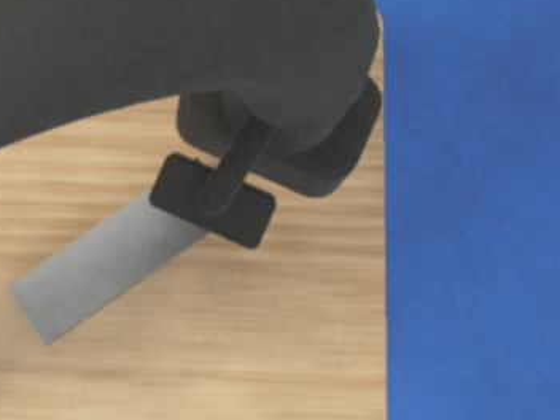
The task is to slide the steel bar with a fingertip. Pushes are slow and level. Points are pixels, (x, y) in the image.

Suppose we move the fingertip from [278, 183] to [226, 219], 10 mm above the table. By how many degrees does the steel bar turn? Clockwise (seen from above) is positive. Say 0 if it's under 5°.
0
